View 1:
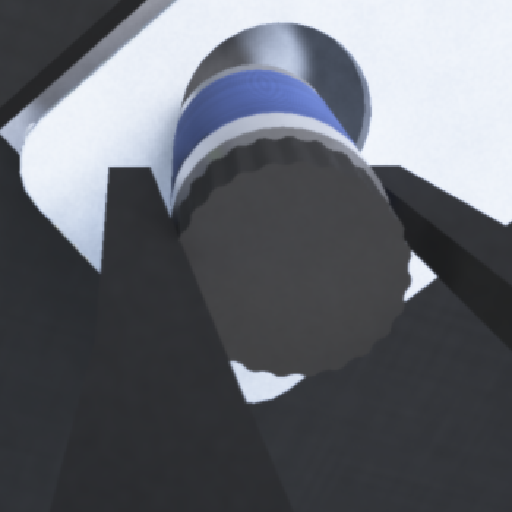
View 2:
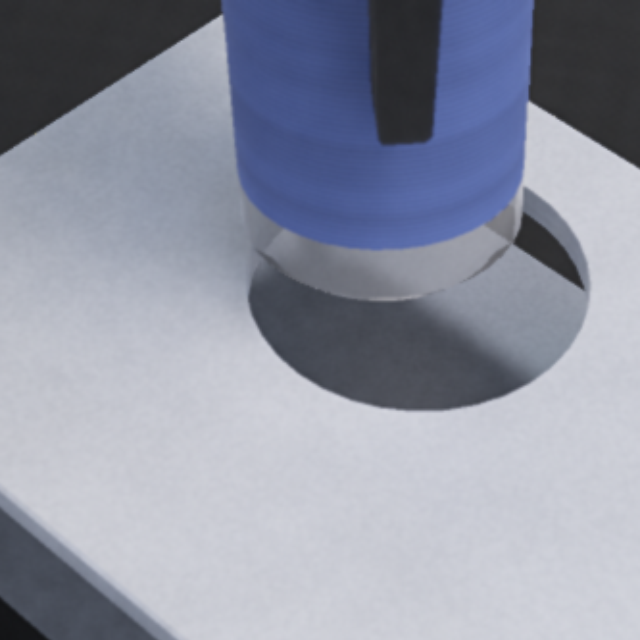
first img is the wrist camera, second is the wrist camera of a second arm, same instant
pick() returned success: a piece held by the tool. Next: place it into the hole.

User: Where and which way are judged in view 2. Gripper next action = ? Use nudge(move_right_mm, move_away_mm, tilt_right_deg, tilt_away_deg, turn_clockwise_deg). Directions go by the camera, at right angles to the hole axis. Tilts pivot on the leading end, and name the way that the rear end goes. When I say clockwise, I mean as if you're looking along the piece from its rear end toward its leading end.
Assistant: nudge(3.8, -4.4, 1, -8, 0)
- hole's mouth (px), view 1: (275, 118)
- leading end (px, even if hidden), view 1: (251, 139)
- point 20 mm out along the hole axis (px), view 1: (303, 144)
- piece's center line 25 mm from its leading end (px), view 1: (263, 178)
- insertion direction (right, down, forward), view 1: [0.01, -0.27, 0.96]
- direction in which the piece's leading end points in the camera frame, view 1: [0.14, -0.27, 0.95]
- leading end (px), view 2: (382, 223)
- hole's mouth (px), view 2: (419, 276)
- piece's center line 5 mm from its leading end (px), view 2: (382, 183)
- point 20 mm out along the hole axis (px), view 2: (423, 129)
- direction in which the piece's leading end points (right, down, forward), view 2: [-0.03, 0.70, 0.71]
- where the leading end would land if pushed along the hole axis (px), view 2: (382, 244)
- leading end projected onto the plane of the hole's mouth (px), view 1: (248, 135)
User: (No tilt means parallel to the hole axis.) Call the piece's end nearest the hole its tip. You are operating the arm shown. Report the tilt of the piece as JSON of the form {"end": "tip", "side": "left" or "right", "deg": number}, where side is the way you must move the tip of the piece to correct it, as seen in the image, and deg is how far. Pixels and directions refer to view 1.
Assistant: {"end": "tip", "side": "left", "deg": 8}
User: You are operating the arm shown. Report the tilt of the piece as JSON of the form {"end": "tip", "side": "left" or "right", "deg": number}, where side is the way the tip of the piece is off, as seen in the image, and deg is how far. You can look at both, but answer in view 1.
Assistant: {"end": "tip", "side": "right", "deg": 8}
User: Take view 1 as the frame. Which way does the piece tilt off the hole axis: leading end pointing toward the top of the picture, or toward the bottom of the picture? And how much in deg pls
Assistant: 0°
